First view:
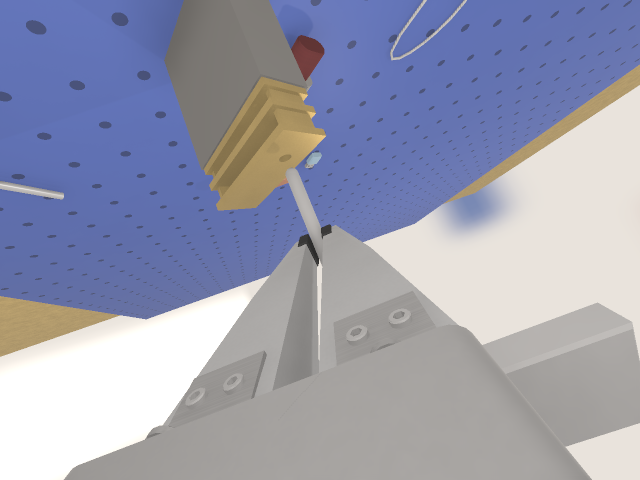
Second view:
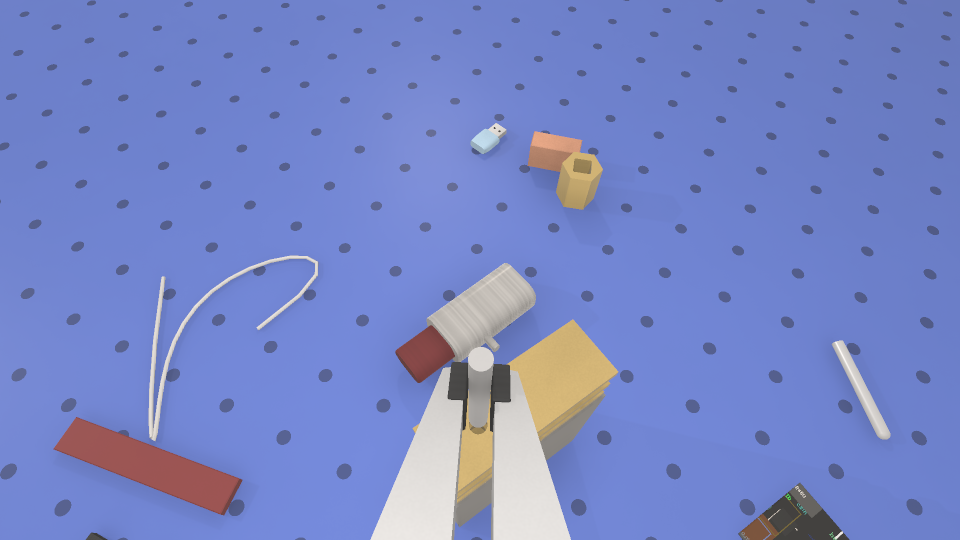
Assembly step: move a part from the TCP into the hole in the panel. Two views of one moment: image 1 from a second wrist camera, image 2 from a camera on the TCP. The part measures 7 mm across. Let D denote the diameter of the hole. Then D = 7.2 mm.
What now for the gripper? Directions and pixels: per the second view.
It's lined up and straight, so guide it straight in.
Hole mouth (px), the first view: (285, 158)
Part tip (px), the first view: (289, 168)
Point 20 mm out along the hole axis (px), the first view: (298, 190)
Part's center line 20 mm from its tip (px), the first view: (303, 201)
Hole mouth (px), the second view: (478, 424)
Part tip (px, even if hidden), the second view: (478, 420)
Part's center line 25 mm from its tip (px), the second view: (479, 400)
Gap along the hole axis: 7 mm
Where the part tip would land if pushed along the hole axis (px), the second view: (477, 424)
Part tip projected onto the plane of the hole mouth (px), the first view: (285, 158)
